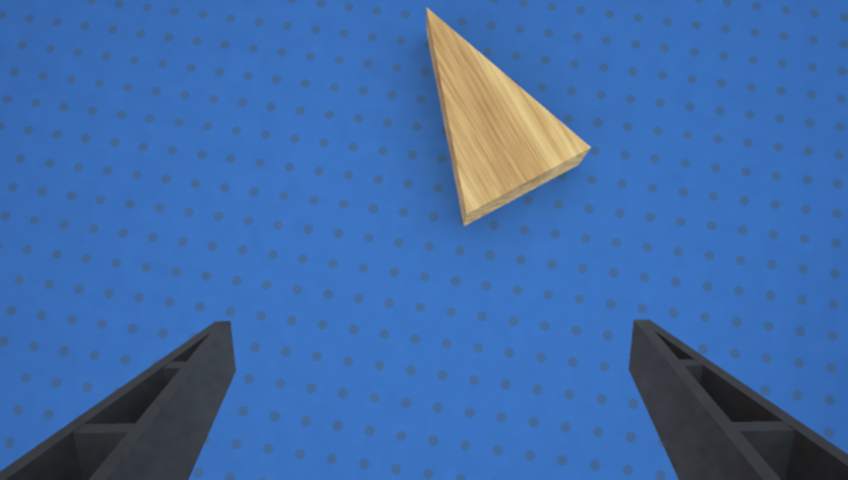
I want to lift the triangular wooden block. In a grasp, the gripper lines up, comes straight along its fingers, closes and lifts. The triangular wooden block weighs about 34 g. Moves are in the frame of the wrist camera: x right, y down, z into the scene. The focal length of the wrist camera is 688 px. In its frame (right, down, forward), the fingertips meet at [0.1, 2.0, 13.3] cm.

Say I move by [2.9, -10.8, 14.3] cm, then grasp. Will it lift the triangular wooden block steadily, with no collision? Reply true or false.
false

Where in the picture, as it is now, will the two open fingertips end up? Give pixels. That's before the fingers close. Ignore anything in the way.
[405, 22] and [597, 20]

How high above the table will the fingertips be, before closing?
3.1 cm

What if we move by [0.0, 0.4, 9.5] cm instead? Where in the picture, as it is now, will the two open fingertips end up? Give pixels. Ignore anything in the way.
[312, 314] and [544, 313]

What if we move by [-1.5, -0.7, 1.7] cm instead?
[185, 301] and [538, 300]

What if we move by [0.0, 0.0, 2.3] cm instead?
[261, 330] and [600, 329]

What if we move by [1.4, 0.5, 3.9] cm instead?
[330, 344] and [638, 342]

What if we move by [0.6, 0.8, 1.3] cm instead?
[277, 374] and [640, 373]

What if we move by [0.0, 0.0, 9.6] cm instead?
[312, 302] and [544, 300]

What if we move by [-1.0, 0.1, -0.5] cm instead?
[173, 357] and [585, 355]
